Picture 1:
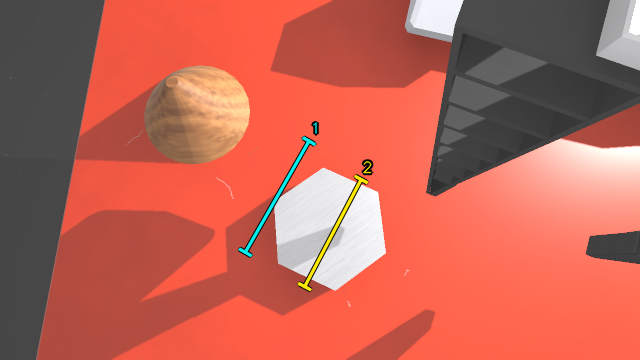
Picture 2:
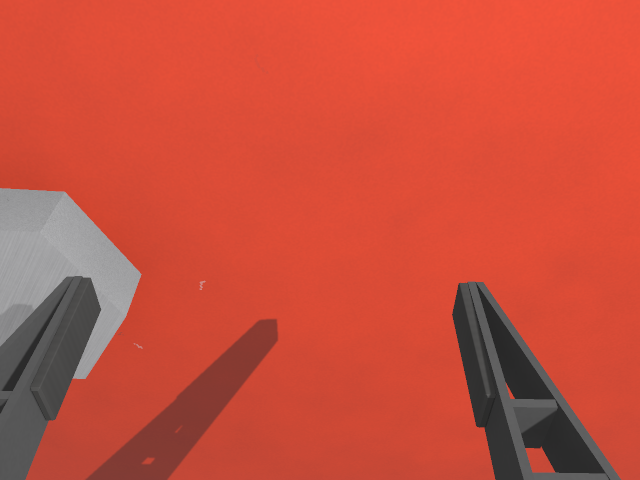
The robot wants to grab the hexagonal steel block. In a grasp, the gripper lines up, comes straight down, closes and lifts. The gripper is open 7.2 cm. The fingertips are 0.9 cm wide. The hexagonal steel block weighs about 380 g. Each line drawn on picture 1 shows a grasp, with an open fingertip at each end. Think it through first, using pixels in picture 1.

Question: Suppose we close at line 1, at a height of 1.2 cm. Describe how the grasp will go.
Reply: Open fingertips: (245, 252) and (309, 141)
Way in: clear.
The fingers overlap it by 0.5 cm from their tips.
They only catch its edge, so the first finger pushes it aside.
Answer: A finger catches its edge, and pushes it aside.
